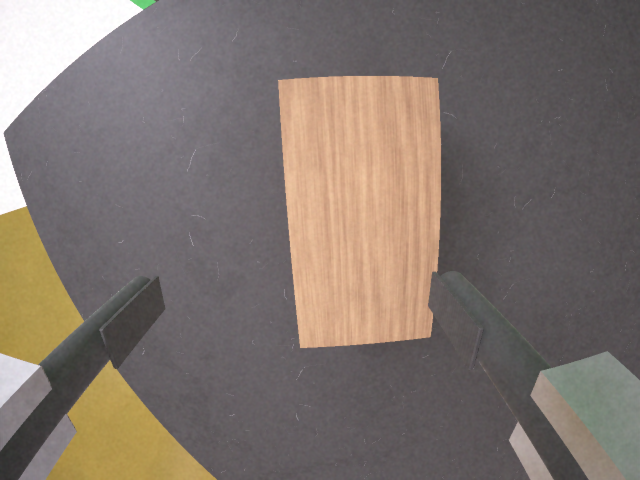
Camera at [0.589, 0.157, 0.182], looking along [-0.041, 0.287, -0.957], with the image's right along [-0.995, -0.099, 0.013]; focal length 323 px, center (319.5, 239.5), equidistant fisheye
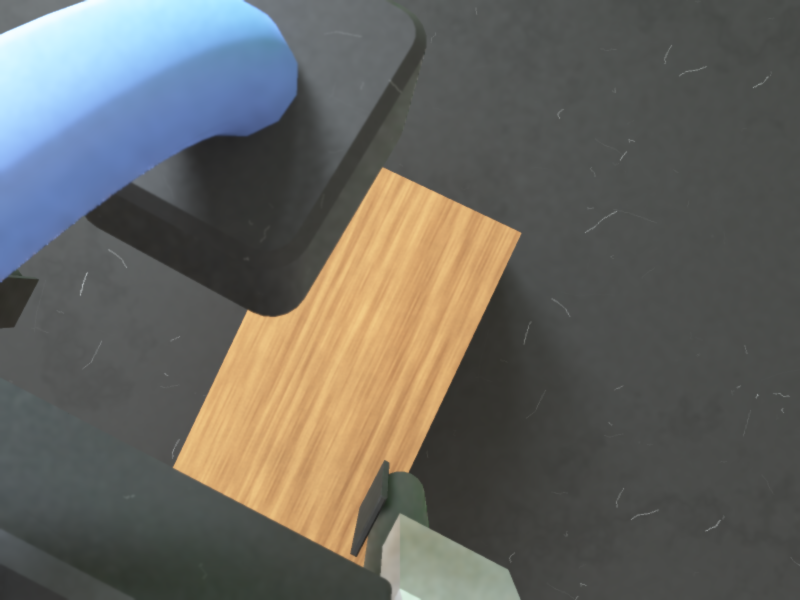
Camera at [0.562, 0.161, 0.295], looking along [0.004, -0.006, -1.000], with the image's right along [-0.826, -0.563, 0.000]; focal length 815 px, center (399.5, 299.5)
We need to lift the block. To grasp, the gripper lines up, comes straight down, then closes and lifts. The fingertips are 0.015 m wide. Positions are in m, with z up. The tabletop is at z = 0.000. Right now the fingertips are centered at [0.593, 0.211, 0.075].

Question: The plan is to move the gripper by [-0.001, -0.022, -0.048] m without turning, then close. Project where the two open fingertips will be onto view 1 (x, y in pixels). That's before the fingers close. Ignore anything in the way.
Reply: [201, 214] and [409, 209]

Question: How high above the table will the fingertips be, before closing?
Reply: 0.027 m

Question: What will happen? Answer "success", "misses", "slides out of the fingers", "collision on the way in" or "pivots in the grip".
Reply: collision on the way in
